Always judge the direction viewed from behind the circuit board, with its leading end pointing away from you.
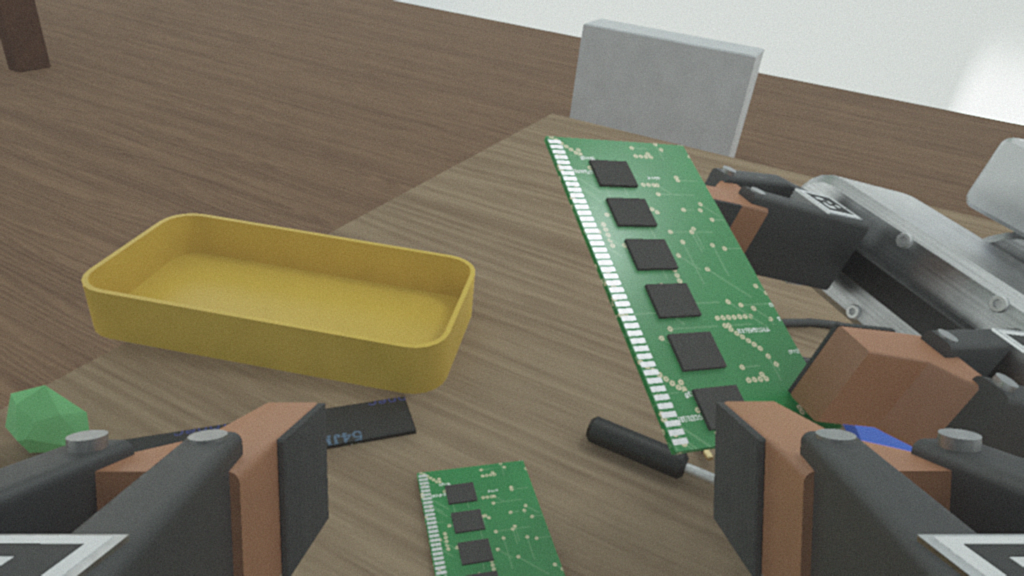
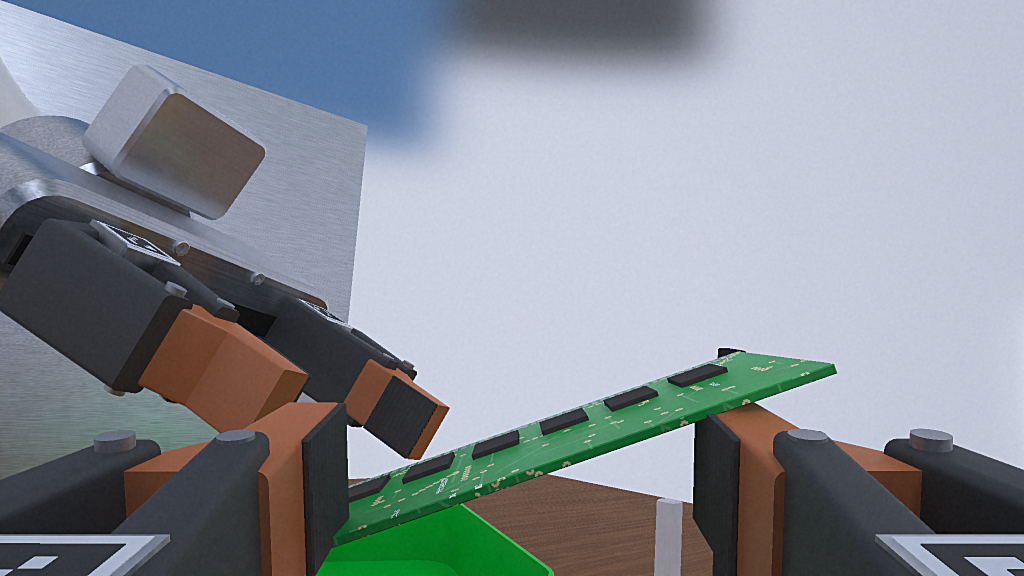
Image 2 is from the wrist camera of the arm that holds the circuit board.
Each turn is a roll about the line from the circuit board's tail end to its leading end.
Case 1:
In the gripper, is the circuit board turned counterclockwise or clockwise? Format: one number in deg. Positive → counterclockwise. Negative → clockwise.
19

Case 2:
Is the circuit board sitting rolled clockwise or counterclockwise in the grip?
counterclockwise
